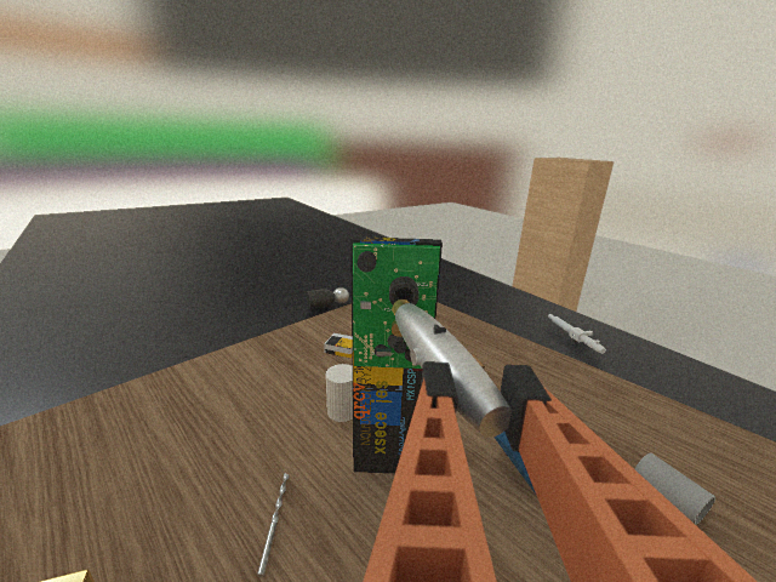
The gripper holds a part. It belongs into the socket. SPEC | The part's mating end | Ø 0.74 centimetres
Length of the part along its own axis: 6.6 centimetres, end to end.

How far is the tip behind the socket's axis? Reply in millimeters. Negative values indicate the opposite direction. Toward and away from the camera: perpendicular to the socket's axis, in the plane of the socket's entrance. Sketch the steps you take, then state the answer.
Tip at (400, 307), socket at (404, 296)
Gap along the axis ≈ 7.0 mm
Pushed straight in, it lands at (400, 300)
Its miss has a component of 3.2 px away from the viewer
Scale that way ≈ 2.2 px/mm
Offset = 3.2 / 2.2 = 1.5 mm
Final answer: 1.5
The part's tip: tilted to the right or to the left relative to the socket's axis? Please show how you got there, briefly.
Tip at (400, 307)
50 mm back along its center line: (463, 382)
If it were straight, that would be at (401, 385)
The difference has a component of 62.6 px to the right
At about 3.6 px/mm, that's 62.6 / 3.6 = 17.4 mm
Its tail end leans asin(17.4 / 50) = 20° that way, so its tip points to the left
Final answer: Left
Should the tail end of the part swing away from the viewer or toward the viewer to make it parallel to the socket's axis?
Toward
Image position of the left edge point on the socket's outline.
(394, 297)
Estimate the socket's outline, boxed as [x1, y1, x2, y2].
[394, 288, 413, 305]
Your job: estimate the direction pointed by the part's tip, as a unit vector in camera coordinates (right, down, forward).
[-0.32, -0.39, 0.86]
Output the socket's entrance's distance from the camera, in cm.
15.5 cm
